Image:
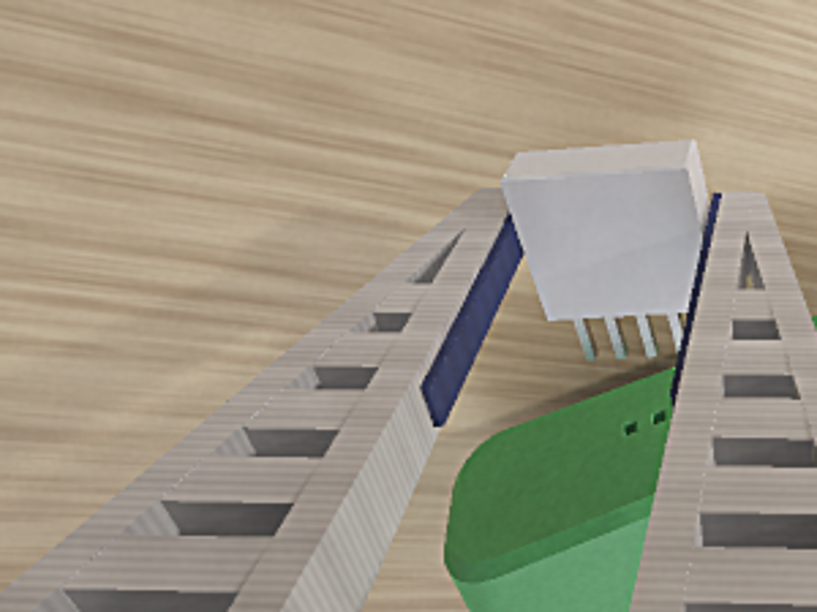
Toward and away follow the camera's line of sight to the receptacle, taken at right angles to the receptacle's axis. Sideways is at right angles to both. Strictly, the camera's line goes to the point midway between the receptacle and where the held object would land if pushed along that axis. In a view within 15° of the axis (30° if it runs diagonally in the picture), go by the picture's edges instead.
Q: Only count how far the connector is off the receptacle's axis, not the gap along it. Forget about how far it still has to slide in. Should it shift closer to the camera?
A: No
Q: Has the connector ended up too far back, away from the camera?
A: No
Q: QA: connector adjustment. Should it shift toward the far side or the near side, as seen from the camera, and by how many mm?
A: Far side, 1.5 mm
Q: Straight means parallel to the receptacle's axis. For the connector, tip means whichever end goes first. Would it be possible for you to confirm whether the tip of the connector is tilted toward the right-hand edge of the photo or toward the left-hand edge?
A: It is tilted toward the left-hand edge.
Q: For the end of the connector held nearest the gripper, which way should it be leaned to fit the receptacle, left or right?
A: left
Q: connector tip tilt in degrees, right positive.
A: -2.2
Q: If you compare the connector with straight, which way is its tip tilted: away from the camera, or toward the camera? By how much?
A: Away from the camera, 4.8 degrees
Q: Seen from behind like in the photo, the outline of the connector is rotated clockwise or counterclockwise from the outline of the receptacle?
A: clockwise
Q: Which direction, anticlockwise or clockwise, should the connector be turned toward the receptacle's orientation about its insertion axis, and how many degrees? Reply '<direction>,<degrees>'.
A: anticlockwise,18.7
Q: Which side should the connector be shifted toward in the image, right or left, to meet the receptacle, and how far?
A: Right, 1.8 mm
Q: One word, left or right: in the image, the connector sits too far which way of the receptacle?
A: left
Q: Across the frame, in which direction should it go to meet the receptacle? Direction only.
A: right
